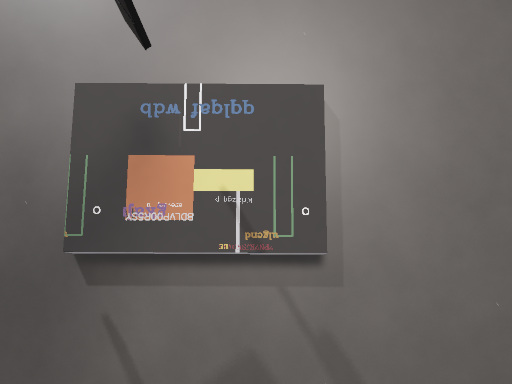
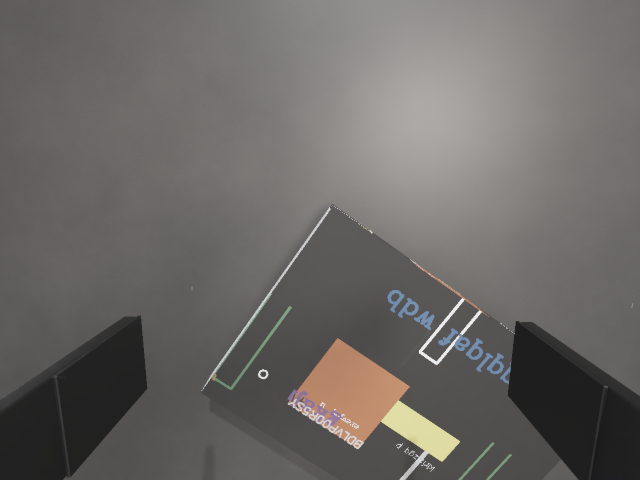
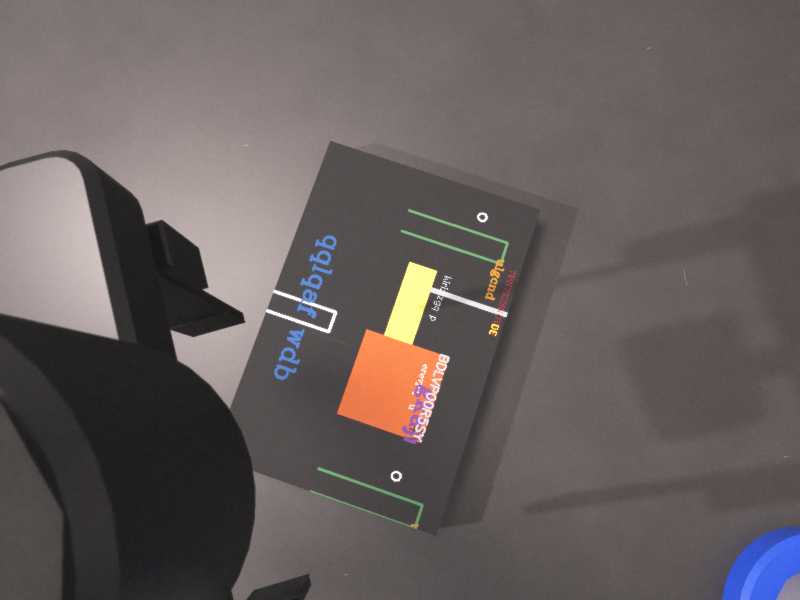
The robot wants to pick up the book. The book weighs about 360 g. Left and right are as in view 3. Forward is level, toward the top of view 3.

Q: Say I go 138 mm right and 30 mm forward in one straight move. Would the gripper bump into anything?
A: No
